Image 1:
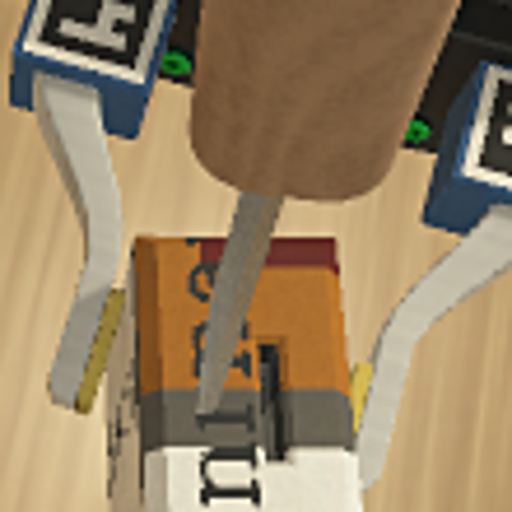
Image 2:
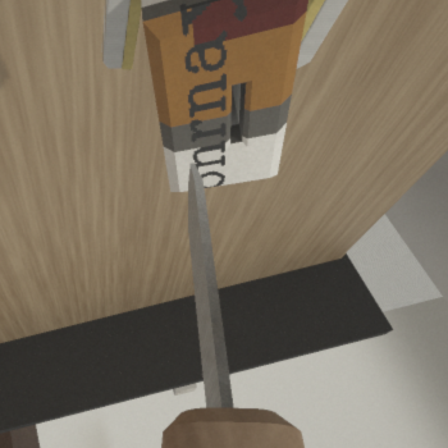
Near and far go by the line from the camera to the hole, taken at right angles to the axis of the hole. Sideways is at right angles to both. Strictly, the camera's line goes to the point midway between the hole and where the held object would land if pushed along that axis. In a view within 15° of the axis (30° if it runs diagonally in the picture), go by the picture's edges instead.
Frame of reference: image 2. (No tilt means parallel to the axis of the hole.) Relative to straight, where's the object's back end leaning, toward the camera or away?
It's leaning toward the camera.
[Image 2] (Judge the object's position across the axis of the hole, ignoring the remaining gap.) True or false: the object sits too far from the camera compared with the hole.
True
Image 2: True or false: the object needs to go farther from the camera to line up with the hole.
False
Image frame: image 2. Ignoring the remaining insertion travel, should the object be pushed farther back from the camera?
No.
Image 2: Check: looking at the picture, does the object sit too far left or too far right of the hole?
Too far left
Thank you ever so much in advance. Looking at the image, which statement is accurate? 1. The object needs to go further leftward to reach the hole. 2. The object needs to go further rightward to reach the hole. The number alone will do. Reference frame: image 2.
2
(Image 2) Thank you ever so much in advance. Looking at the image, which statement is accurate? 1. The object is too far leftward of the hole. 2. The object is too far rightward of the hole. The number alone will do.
1
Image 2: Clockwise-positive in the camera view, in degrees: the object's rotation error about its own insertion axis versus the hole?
8°
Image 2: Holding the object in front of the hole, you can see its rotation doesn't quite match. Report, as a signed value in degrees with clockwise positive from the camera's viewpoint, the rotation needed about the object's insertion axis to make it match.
-8 degrees
